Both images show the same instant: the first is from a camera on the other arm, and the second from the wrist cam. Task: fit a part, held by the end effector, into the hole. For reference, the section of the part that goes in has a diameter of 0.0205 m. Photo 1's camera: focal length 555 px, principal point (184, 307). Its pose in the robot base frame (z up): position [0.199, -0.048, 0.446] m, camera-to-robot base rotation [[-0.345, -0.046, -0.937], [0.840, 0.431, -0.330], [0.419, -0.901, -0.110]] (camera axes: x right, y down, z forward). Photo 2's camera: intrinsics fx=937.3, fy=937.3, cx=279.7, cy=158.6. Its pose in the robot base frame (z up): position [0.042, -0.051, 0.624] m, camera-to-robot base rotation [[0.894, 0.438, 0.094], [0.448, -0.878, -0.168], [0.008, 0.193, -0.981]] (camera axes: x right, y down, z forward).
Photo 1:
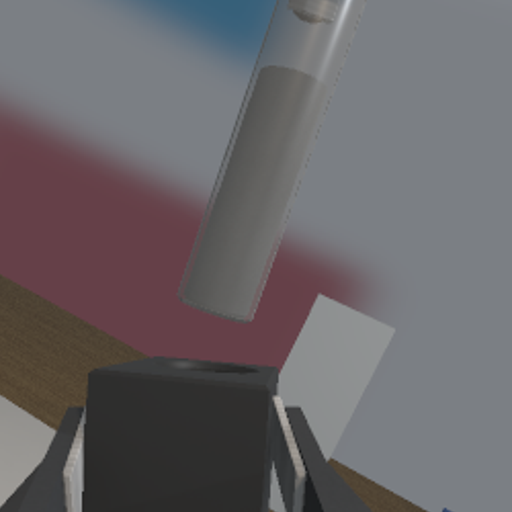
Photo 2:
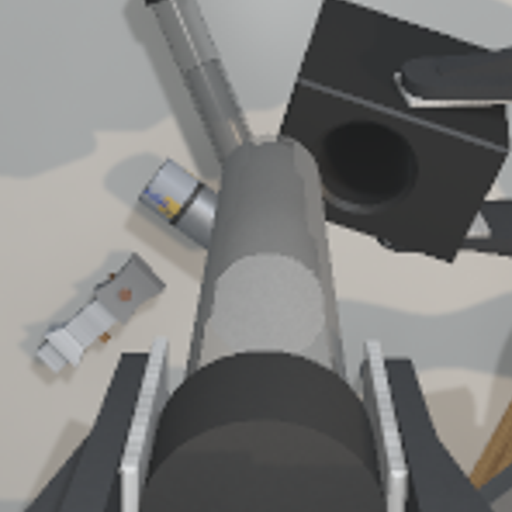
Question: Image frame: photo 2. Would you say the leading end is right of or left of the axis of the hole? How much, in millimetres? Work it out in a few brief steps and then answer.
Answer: Leading end at (270, 179), hole at (362, 168)
Gap along the axis ≈ 13.0 mm
Pushed straight in, it lands at (280, 148)
Its miss has a component of 84.6 px left
Scale that way ≈ 4.53 px/mm
Offset = 84.6 / 4.53 = 18.7 mm
Answer: 18.7 mm left

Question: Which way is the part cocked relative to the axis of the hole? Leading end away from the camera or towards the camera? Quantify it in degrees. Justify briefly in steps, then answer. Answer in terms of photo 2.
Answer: Leading end at (270, 179)
50 mm back along its center line: (268, 279)
If it were straight, that would be at (219, 339)
The difference has a component of 61.8 px towards the camera
At about 4.71 px/mm, that's 61.8 / 4.71 = 13.1 mm
Its rear end leans asin(13.1 / 50) = 15° that way, so its leading end points away from the camera
Answer: 15° away

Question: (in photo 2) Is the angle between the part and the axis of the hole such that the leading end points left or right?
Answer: left

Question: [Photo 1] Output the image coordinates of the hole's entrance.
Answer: (206, 366)

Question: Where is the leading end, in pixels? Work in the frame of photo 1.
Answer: (213, 310)

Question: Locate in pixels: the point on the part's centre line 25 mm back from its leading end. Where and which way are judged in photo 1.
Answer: (245, 218)

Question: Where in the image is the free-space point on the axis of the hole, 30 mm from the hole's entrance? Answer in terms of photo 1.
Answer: (215, 234)

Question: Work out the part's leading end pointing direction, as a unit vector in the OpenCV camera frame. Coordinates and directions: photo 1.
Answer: [-0.32, 0.94, 0.12]

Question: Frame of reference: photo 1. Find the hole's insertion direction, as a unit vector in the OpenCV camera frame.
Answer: [-0.07, 1.00, -0.02]

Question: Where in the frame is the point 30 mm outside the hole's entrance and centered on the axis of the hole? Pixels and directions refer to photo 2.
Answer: (349, 248)

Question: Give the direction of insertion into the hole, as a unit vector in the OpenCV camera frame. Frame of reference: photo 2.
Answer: [0.16, -0.51, 0.85]

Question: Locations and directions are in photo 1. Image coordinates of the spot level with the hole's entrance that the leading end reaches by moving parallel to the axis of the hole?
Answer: (209, 361)
